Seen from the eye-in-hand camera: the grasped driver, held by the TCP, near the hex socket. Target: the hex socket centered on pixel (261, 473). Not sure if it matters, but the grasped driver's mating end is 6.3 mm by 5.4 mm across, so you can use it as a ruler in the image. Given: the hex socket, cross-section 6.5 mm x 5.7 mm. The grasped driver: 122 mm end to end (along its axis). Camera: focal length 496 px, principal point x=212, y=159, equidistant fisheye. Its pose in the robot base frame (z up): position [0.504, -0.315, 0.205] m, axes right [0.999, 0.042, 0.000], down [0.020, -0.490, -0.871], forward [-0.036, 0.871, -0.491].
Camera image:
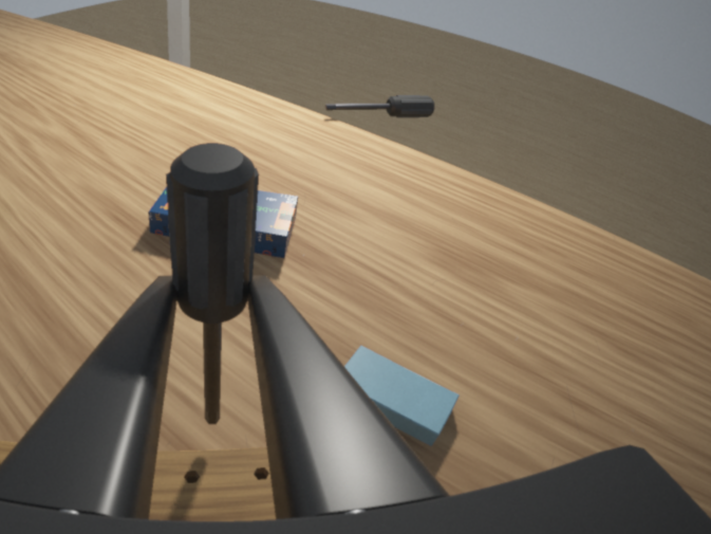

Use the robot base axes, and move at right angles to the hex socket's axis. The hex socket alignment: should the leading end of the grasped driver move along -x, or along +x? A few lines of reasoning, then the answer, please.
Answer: Move right ≈ 21.5 mm, along [1.00, -0.06, 0.00]
Move to the far side ≈ -19.1 mm, along [0.06, 1.00, 0.00]
x: 21.5 × 1.0 + -19.1 × 0.06 = 20.4 mm
So: +x
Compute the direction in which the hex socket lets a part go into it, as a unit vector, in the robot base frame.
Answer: [0.00, 0.00, -1.00]
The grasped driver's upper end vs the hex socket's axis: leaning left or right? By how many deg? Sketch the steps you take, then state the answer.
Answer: Tip at x=212, y=419
50 mm back along its center line: x=212, y=344
If it were straight, that would be at x=212, y=344
The difference has a component of 0.0 px right
At about 2.98 px/mm, that's 0.0 / 2.98 = 0.0 mm
Its upper end leans asin(0.0 / 50) = 0° that way
So: 0 degrees
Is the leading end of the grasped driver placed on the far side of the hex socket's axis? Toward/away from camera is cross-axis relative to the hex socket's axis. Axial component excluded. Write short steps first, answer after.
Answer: Tip at x=212, y=419, hex socket at x=261, y=473
Gap along the axis ≈ 10.2 mm
Pushed straight in, it lands at x=212, y=431
Its miss has a component of 39.3 px to the far side
Scale that way ≈ 2.06 px/mm
Offset = 39.3 / 2.06 = 19.1 mm
So: yes
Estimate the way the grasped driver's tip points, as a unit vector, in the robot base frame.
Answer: [0.00, 0.00, -1.00]
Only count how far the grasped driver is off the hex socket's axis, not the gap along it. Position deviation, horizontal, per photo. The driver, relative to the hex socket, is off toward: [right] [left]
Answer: Left
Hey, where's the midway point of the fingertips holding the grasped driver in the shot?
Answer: x=212, y=286
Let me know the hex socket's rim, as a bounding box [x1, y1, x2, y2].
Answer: [253, 467, 269, 479]
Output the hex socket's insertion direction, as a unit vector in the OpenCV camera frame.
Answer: [0.00, 0.87, 0.49]
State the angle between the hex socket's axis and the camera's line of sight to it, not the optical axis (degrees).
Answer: 25
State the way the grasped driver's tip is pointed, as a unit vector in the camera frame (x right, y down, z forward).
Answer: [0.00, 0.87, 0.49]
